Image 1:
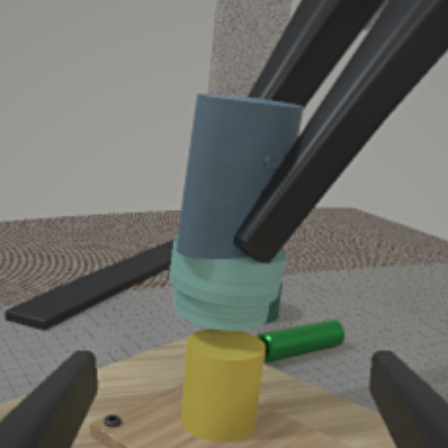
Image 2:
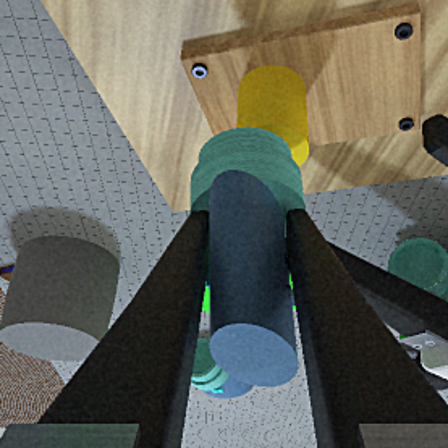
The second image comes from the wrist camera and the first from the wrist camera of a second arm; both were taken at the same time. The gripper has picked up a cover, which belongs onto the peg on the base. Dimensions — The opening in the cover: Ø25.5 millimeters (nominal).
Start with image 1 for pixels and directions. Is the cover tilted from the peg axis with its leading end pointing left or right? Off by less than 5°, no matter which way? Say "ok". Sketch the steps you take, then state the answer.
Leading end at x=220, y=310
50 mm back along its center line: x=244, y=159
If it were straight, that would be at x=234, y=157
The difference has a component of 9.5 px right
At about 3.32 px/mm, that's 9.5 / 3.32 = 2.9 mm
Its back end leans asin(2.9 / 50) = 3° that way, so its leading end points left
So: ok
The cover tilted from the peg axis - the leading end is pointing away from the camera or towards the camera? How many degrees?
Away, 2°
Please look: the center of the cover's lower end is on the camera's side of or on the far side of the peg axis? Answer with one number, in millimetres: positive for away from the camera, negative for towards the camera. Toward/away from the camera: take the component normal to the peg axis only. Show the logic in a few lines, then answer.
Image 1: leading end at x=220, y=310, peg at x=226, y=343
Image 2: leading end at x=245, y=160, peg at x=272, y=151
Let g be the gap along the axis, d the offset away from image 1's camera, and s the offset to the right in image 1
s ≈ -2.9 mm
In image 1 it looks 10.3 mm out along the axis: 0.92 g + 0.39 d = 10.3
In image 2 it looks -9.0 mm across the axis (right is positive): -0.77 d + 0.64 s = -9.0
Solving: g = 7.3 mm, d = 9.3 mm
So: 9.3
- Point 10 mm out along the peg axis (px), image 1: x=229, y=313
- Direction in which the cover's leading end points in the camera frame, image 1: [-0.15, 0.87, 0.46]
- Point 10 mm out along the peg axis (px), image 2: x=272, y=173
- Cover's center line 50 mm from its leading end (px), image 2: x=252, y=295
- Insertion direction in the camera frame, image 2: [0.02, -0.83, 0.56]
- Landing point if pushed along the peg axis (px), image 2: x=245, y=144
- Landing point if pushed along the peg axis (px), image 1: x=218, y=331
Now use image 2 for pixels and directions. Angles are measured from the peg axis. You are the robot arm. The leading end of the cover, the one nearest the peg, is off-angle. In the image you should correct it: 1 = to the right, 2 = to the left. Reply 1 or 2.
1
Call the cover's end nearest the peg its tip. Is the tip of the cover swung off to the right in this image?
No.
